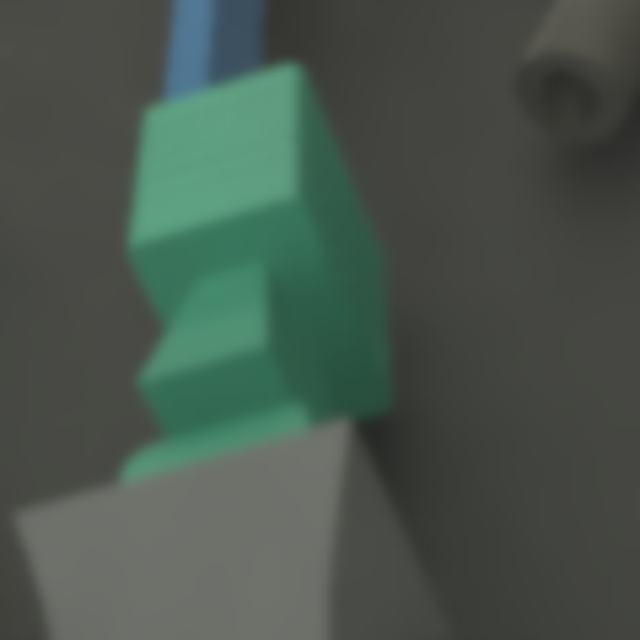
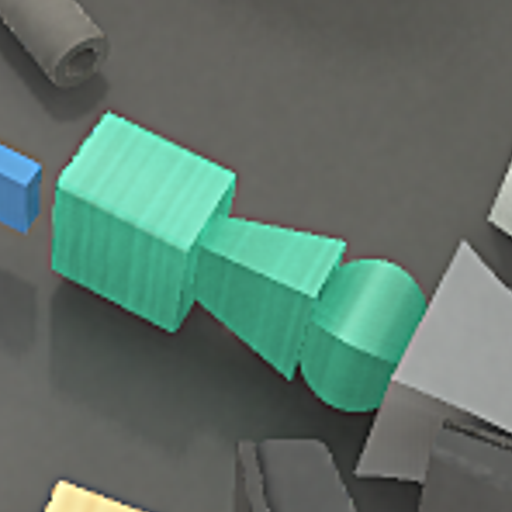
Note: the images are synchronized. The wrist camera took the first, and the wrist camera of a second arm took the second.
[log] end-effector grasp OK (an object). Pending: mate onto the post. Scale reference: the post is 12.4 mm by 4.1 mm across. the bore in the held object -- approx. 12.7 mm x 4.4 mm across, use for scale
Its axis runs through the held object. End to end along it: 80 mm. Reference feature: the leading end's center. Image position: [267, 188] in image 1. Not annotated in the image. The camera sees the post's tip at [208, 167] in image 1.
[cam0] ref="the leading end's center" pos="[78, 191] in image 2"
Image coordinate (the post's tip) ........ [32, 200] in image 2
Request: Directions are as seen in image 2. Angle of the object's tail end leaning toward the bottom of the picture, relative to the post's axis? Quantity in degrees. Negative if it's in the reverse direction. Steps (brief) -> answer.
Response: Leading end at [78, 191]
50 mm back along its center line: [401, 355]
If it were straight, that would be at [400, 358]
The difference has a component of 2.5 px toward the top of the picture
At about 7.48 px/mm, that's 2.5 / 7.48 = 0.3 mm
Its tail end leans asin(0.3 / 50) = 0° that way
Answer: 0
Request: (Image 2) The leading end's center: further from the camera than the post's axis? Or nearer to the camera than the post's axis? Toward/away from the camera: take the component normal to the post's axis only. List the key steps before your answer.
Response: Image 2: leading end at [78, 191], post at [32, 200]
Image 1: leading end at [267, 188], post at [208, 167]
Let g be the gap along the axis, d the offset away from image 2's camera, and s the offset downward in image 2
s ≈ -4.1 mm
In image 2 it looks 5.2 mm out along the axis: 0.96 g + 0.27 d = 5.2
In image 1 it looks 5.4 mm across the axis (right is positive): 0.82 d - 0.57 s = 5.4
Solving: g = 4.4 mm, d = 3.7 mm
Answer: further
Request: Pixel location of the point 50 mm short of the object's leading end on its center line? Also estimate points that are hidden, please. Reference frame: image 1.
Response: [256, 601]
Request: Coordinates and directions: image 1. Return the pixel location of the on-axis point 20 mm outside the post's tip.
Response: [198, 303]
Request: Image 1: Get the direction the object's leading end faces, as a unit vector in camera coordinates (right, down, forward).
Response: [-0.01, -0.55, 0.84]
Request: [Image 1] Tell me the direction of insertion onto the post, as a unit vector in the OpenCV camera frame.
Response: [0.00, -0.55, 0.83]
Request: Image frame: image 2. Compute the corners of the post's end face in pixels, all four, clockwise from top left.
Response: [41, 165], [39, 213], [24, 233], [26, 186]
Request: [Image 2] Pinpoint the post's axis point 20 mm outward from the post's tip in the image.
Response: [156, 265]
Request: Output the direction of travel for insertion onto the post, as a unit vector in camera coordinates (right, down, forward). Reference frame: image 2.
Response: [-0.85, -0.41, 0.32]
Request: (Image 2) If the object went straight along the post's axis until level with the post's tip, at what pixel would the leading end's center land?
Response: [52, 177]
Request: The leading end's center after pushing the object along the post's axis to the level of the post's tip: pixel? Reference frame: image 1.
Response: [268, 160]
